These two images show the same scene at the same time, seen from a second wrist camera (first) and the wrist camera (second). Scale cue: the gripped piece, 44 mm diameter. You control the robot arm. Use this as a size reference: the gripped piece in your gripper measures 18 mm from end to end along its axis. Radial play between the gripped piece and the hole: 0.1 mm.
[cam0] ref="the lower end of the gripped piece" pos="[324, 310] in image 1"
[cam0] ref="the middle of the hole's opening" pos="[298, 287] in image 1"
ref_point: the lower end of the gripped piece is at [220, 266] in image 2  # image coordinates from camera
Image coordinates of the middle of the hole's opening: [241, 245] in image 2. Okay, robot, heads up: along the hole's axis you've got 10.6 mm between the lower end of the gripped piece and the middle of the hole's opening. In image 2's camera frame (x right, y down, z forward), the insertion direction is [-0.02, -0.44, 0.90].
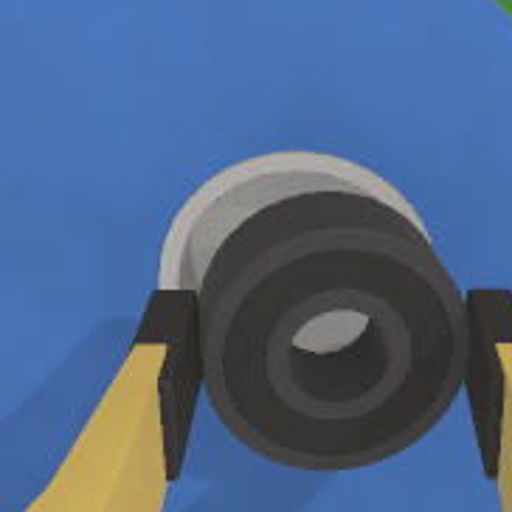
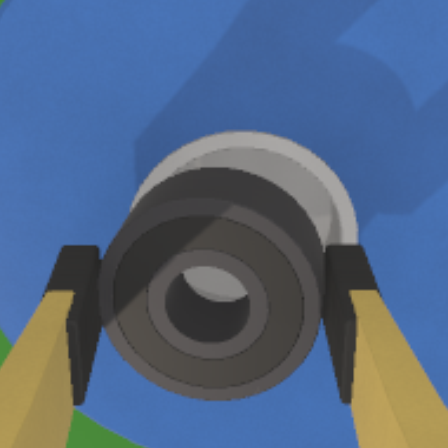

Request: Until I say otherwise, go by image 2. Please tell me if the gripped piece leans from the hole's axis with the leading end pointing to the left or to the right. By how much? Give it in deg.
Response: Right, 8.5 degrees

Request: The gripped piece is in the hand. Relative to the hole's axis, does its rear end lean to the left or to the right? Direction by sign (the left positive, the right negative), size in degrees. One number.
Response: 8.5

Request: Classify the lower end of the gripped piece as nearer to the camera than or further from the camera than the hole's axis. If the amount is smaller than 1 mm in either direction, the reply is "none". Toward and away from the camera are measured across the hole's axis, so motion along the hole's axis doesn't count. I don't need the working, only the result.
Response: none

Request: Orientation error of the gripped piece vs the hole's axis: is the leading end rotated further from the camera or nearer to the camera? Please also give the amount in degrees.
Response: Further, 0.3 degrees
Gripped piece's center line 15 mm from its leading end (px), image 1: [336, 349]
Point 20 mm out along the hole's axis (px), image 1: [295, 335]
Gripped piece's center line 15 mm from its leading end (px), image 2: [209, 298]
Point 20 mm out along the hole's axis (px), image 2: [244, 284]
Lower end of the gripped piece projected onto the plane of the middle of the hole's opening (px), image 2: [220, 246]
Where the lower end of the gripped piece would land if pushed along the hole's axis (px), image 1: [324, 286]

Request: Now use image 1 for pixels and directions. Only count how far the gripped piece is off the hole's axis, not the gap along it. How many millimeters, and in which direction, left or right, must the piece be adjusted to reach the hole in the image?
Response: 5 mm, left
